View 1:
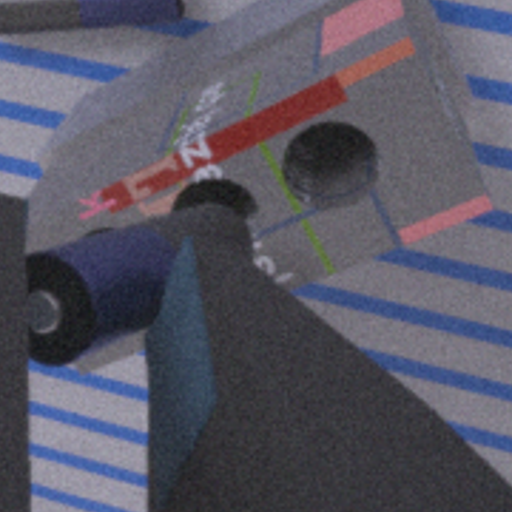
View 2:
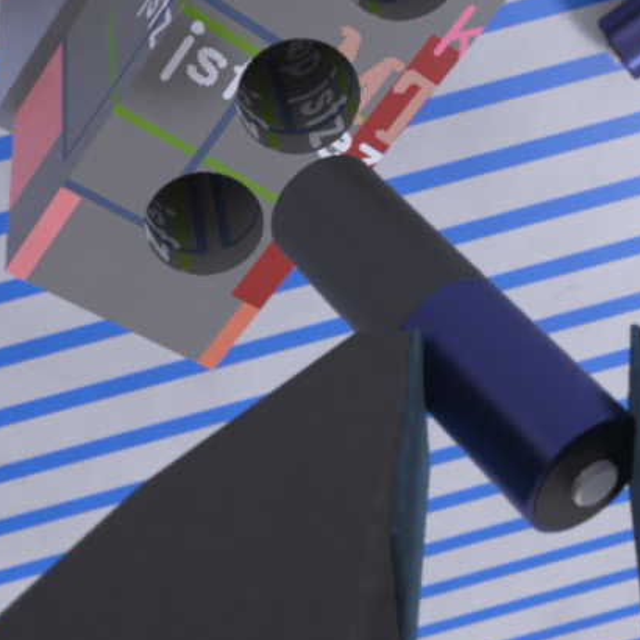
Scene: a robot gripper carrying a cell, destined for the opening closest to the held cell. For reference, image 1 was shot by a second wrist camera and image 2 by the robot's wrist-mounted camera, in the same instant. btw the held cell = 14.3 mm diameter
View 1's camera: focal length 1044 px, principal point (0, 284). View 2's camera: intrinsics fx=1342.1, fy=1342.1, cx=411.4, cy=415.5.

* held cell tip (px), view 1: (212, 248)
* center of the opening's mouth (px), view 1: (214, 219)
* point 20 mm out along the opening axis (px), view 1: (201, 267)
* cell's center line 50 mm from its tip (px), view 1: (45, 310)
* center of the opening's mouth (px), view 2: (298, 98)
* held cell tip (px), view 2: (323, 207)
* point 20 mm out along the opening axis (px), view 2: (321, 175)
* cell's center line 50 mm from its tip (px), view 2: (589, 479)
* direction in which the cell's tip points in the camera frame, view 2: [-0.54, -0.61, 0.58]
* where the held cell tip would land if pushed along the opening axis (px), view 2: (299, 126)
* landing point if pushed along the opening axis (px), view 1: (224, 200)

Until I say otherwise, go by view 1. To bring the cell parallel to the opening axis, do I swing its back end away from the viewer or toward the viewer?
away

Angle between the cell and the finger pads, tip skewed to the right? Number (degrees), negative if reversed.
36

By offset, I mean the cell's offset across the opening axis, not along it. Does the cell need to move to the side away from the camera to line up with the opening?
Yes

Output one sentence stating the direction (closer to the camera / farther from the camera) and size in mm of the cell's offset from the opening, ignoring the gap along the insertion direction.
The cell is 3.9 mm closer to the camera.

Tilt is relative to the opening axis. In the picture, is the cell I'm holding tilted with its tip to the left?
No

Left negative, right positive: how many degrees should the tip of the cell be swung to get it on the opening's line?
-20°

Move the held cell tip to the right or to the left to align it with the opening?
left

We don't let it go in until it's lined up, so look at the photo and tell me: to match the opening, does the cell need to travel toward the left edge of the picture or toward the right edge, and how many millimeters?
Toward the left edge, 0.8 mm
